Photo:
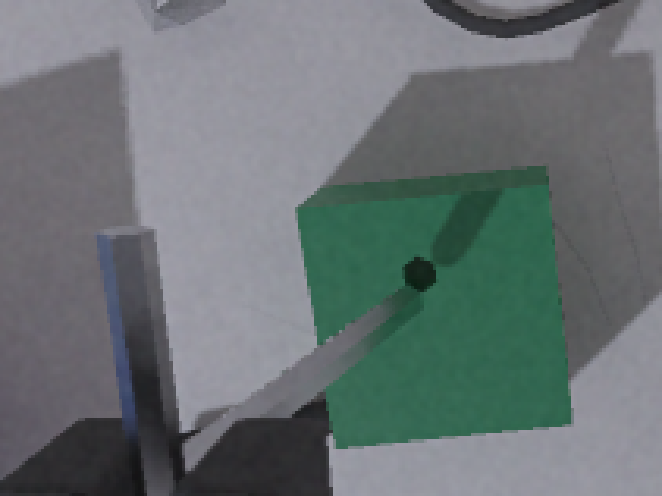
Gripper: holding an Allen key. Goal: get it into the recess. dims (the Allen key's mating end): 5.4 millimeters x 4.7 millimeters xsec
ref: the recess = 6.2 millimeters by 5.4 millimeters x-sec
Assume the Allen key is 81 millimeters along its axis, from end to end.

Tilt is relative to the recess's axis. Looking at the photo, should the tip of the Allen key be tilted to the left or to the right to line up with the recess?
To the left.
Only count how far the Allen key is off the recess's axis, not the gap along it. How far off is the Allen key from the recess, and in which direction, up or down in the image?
2.5 mm down
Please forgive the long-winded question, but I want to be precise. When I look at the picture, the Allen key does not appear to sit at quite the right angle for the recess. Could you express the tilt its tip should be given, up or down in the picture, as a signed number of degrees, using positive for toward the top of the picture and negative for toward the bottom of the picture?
-2°
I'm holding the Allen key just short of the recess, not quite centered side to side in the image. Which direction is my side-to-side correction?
Rightward.
